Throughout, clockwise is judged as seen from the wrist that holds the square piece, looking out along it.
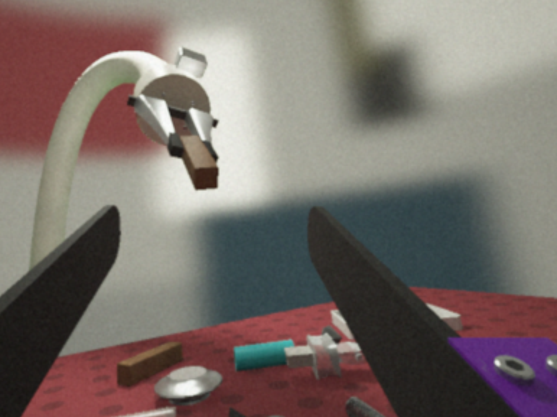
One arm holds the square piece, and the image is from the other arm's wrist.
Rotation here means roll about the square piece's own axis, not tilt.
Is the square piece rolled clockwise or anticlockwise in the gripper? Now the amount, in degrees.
17° clockwise
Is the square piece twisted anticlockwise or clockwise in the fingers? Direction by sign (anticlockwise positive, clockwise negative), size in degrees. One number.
-17
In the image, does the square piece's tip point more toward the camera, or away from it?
toward
